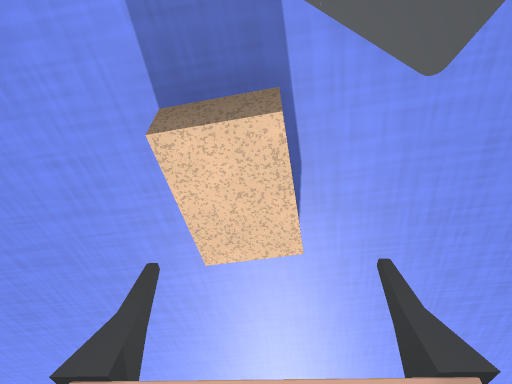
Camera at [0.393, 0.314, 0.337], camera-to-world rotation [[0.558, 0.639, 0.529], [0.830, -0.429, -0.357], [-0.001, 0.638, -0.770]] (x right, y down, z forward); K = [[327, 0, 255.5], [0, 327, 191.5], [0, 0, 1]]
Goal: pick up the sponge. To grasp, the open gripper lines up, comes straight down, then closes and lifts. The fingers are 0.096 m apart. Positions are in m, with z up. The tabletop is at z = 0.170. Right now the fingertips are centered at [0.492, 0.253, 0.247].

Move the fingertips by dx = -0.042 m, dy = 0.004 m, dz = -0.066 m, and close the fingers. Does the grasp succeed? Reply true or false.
true

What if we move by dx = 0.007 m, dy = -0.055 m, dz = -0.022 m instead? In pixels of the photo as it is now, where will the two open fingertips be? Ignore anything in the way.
[105, 275] and [275, 271]

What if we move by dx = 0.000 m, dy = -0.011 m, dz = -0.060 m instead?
[168, 190] and [330, 186]

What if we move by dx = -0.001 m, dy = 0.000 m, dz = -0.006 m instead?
[160, 253] and [373, 249]

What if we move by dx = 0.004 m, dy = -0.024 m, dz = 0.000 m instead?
[128, 287] and [331, 283]
